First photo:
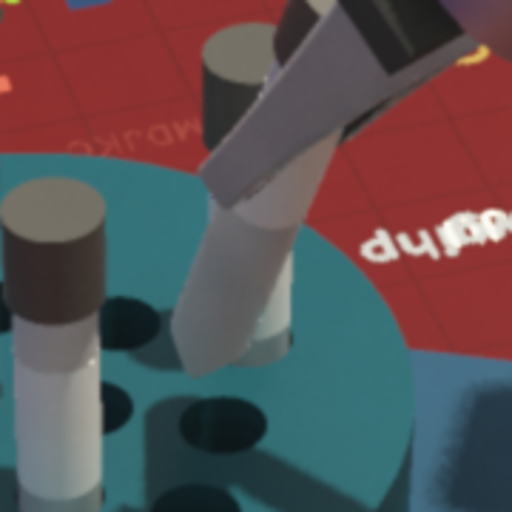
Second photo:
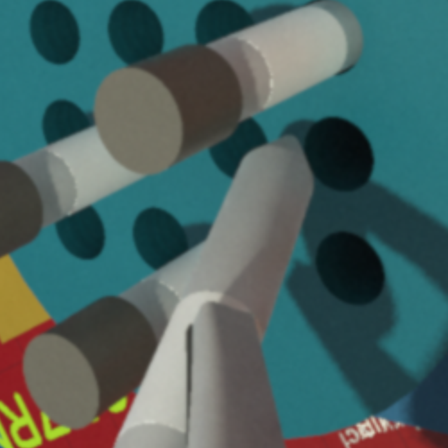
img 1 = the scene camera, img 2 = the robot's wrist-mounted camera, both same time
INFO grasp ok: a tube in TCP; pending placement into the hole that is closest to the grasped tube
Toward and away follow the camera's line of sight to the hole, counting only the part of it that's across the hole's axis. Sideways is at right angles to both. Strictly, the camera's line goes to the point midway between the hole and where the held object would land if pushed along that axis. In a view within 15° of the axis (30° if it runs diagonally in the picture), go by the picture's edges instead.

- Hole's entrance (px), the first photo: (223, 424)
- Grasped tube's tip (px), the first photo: (194, 369)
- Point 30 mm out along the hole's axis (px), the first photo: (224, 264)
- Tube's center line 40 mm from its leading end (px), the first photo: (257, 218)
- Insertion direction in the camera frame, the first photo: [0.06, 0.69, 0.72]
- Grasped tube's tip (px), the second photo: (290, 142)
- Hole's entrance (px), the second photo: (338, 154)
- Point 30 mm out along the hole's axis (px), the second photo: (243, 212)
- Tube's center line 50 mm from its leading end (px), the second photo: (210, 346)
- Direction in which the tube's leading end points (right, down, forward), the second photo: [0.30, -0.41, 0.86]
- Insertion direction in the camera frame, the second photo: [0.59, -0.17, 0.79]
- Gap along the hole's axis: 7 mm
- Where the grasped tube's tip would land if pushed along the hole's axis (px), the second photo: (310, 131)
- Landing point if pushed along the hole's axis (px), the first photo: (194, 405)
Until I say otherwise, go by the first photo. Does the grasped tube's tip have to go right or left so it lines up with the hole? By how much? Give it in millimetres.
Right, 4 mm
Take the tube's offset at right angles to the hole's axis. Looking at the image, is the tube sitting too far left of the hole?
Yes
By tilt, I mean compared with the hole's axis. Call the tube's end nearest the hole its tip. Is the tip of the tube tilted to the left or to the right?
The tip is tilted to the left.
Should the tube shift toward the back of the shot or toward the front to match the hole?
Toward the front
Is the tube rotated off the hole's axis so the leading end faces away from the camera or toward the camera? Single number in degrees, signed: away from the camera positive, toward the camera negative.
18
